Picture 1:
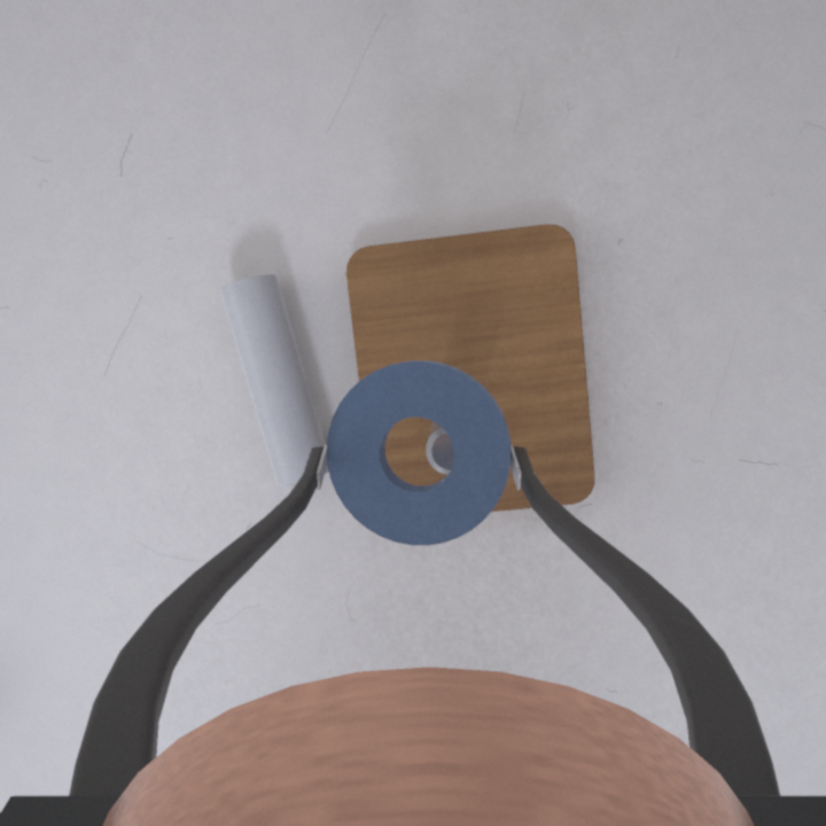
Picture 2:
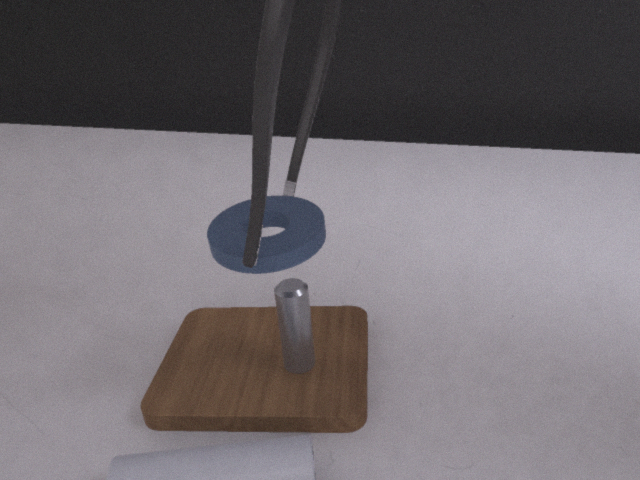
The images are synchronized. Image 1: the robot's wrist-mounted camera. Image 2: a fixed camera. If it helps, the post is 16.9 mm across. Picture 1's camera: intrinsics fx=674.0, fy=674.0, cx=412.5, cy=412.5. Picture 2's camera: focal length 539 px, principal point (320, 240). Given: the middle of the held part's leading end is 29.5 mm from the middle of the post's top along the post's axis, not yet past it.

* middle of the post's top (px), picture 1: (450, 451)
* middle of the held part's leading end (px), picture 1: (420, 450)
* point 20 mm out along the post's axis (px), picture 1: (450, 462)
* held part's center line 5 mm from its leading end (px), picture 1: (418, 452)
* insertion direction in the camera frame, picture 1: [0.06, -0.11, 0.99]
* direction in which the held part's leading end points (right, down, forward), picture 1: [0.17, -0.11, 0.98]
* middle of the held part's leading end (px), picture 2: (268, 239)
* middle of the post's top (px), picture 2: (290, 285)
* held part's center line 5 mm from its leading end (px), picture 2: (267, 230)
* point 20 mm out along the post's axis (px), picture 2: (286, 249)
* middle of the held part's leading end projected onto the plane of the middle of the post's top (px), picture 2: (275, 294)
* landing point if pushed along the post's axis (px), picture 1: (425, 435)

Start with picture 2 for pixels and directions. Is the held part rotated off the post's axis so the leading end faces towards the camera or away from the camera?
away

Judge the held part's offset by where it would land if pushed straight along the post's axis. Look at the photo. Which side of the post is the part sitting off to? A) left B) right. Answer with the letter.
A

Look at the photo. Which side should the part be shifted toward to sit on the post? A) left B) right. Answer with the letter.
B

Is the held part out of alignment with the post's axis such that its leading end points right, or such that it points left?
right

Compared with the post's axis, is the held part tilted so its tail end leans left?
yes

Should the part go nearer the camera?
No

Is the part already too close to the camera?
Yes
